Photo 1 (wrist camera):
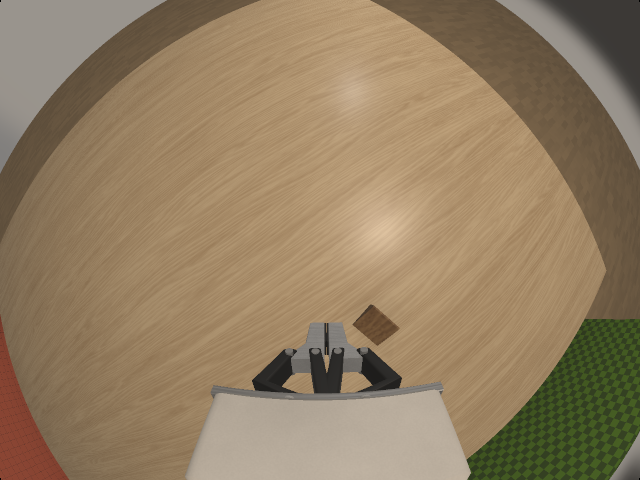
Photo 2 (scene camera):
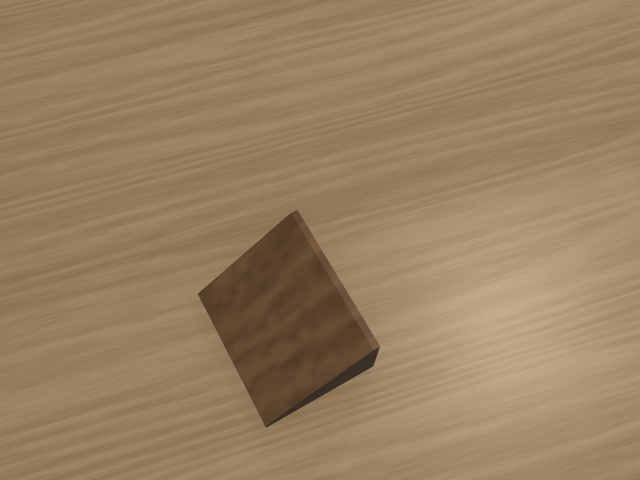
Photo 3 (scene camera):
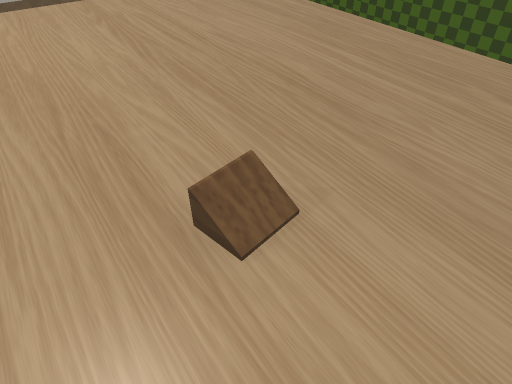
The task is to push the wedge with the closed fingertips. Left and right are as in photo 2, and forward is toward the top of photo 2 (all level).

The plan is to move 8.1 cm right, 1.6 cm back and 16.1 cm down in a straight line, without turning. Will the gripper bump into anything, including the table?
Yes.
